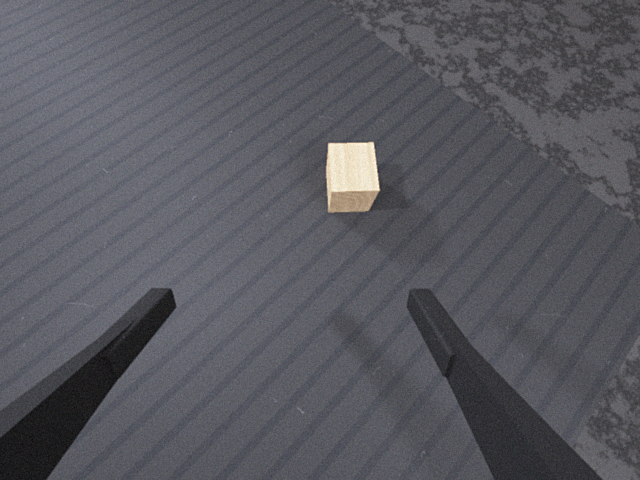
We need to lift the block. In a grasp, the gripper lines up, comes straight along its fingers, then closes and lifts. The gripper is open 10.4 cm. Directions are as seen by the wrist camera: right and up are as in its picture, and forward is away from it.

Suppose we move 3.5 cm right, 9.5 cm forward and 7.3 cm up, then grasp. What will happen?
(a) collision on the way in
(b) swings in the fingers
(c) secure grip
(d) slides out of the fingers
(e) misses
c
